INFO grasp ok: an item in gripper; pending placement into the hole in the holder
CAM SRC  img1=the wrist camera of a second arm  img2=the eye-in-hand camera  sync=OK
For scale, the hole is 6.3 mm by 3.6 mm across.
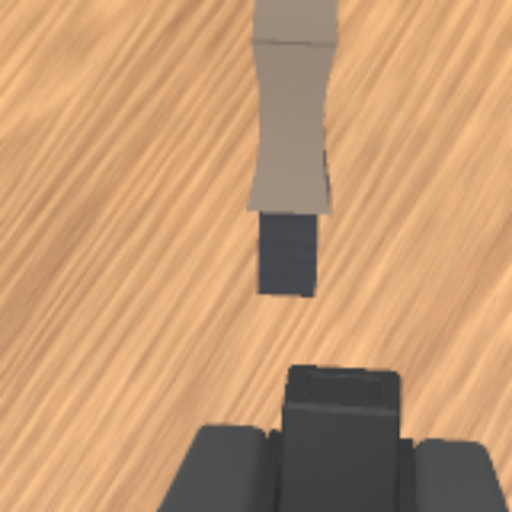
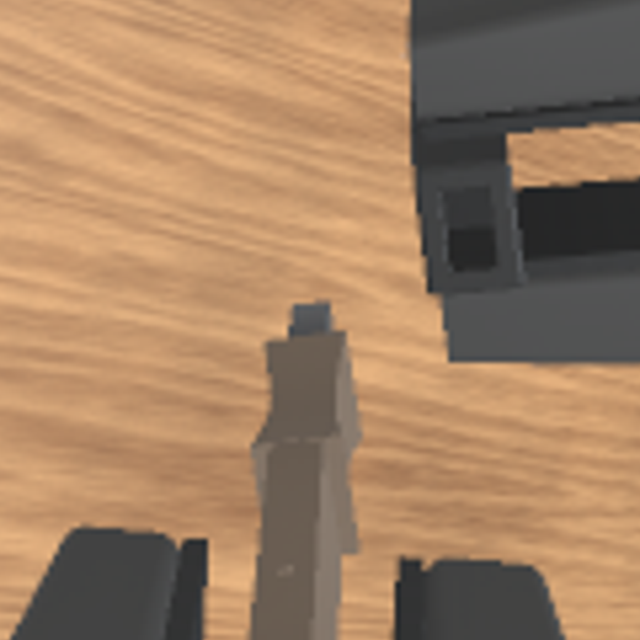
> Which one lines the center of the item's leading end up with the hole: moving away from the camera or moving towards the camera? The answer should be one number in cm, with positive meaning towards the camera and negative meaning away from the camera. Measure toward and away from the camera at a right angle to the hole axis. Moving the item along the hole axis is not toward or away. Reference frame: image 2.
0.75
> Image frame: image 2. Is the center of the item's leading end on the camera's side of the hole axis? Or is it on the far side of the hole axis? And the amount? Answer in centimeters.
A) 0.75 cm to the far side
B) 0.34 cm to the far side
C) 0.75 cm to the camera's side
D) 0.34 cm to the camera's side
A
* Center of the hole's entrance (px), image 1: (343, 386)
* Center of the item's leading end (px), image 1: (286, 289)
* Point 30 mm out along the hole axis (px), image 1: (356, 47)
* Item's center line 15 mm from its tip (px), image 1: (291, 138)
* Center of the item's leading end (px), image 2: (316, 337)
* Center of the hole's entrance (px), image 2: (468, 230)
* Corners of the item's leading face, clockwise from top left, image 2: (291, 304), (330, 299), (341, 371), (302, 375)
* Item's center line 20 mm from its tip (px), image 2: (307, 463)
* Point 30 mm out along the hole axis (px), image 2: (483, 408)
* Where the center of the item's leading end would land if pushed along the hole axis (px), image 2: (317, 322)
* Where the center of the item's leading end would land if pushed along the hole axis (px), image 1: (285, 318)
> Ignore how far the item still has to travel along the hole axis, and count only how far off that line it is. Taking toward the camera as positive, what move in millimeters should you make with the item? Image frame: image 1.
12.4 mm
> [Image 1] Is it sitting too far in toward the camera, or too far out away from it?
Too far out away from it
